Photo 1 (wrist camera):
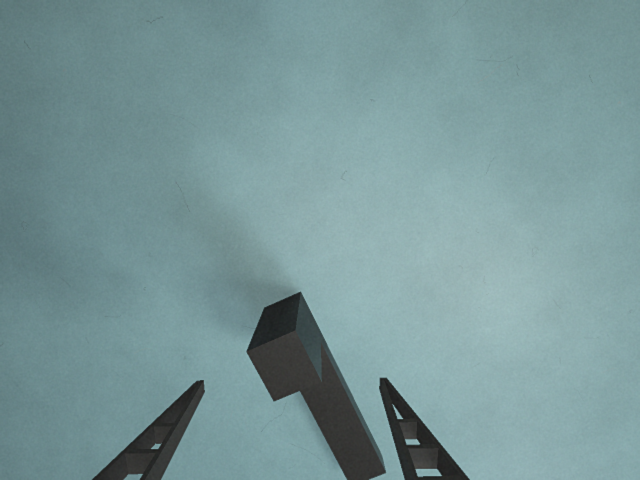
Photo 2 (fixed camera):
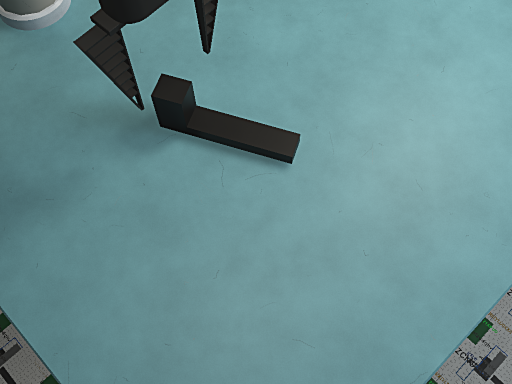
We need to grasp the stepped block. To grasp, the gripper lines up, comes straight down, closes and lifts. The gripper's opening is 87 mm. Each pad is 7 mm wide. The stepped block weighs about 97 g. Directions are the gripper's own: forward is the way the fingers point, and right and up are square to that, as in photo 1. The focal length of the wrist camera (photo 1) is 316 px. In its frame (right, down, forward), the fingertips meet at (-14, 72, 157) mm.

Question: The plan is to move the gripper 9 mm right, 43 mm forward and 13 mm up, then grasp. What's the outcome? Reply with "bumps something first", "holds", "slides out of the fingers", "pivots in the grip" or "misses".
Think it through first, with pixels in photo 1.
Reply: Open fingertips: (240, 322) and (380, 320)
Their height above the table: 28 mm
Way in: clear.
The fingers overlap it by 31 mm from their tips.
Width at the pads: 31 mm
Once gripped, the pads press on it about 10° from head-on.
Weight: about 97 g
Center of mass: (313, 376), 48 mm horizontally from the middle of where it's gripped
The pads can hold that.
Answer: holds

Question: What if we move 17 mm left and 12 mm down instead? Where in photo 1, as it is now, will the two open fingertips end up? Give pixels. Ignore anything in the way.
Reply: (172, 408) and (345, 405)

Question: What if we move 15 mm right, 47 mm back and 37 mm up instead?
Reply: (191, 377) and (454, 373)

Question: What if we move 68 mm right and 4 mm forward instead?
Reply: (340, 378) and (510, 376)

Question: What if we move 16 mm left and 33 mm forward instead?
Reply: (196, 351) and (342, 349)
